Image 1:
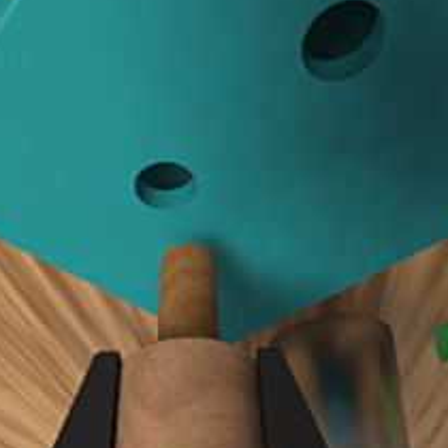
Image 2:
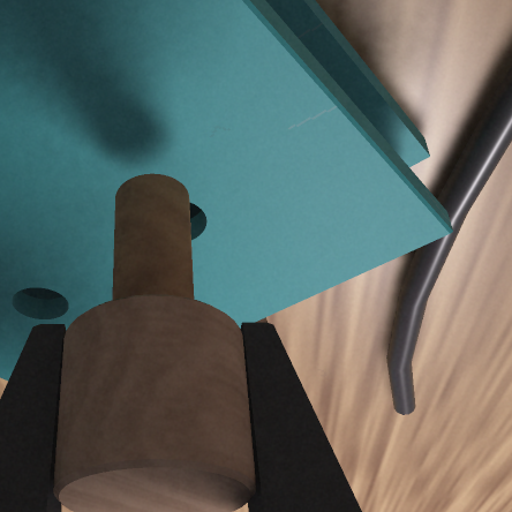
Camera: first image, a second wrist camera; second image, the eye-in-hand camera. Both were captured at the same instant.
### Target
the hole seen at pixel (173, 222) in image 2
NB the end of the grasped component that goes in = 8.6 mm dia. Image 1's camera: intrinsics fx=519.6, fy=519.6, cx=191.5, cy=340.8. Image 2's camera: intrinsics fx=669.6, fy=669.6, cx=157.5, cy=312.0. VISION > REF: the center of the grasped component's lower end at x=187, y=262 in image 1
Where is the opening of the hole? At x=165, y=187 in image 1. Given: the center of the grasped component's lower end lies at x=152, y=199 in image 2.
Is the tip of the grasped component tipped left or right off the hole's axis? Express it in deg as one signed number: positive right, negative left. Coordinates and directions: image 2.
-1

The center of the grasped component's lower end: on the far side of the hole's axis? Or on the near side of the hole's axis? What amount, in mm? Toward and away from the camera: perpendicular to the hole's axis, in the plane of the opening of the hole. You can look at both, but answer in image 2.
10.3 mm to the near side

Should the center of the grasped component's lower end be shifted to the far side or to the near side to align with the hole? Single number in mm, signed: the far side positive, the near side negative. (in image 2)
10.3

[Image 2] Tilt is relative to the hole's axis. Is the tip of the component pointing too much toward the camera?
Yes

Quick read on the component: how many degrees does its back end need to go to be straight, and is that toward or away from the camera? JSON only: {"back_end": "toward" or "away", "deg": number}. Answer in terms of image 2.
{"back_end": "toward", "deg": 2}
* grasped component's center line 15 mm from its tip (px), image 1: x=188, y=346
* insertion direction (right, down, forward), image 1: [-0.03, -0.86, 0.50]
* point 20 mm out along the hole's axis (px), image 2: x=173, y=351
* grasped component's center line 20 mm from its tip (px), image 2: x=153, y=350
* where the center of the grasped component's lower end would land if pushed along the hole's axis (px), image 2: x=153, y=166
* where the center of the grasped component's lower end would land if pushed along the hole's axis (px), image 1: x=186, y=235

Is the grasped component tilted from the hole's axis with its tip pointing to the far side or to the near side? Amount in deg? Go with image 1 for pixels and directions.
2 degrees to the far side

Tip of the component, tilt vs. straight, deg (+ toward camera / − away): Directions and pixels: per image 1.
-2°

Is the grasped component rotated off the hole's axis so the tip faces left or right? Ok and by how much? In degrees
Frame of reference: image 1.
1 degree right

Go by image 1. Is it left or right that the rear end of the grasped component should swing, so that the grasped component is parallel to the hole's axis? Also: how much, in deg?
1 degree right
